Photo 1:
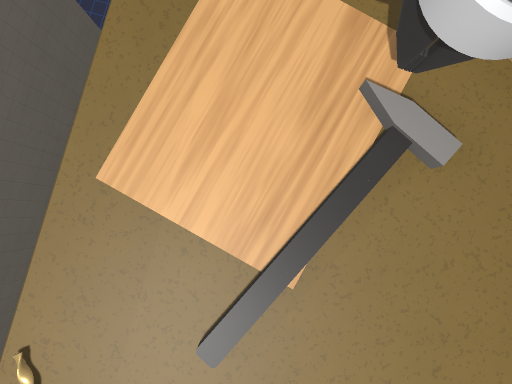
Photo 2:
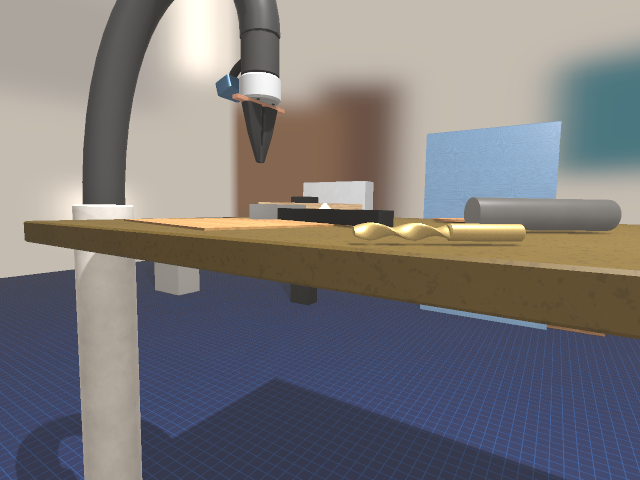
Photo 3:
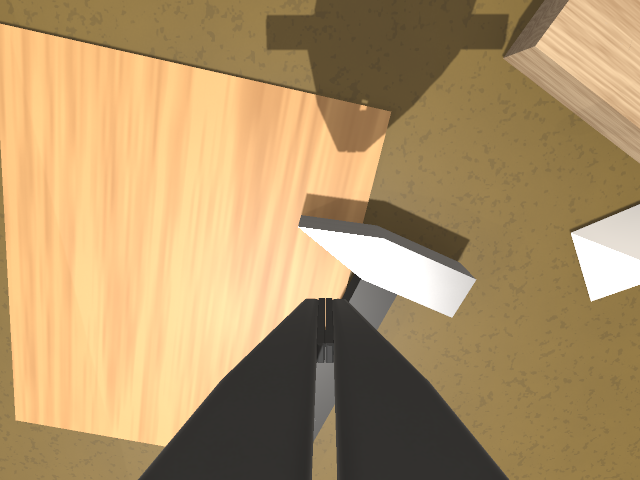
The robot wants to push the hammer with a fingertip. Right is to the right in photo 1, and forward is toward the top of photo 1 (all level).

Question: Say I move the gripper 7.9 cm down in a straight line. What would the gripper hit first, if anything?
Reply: The hammer
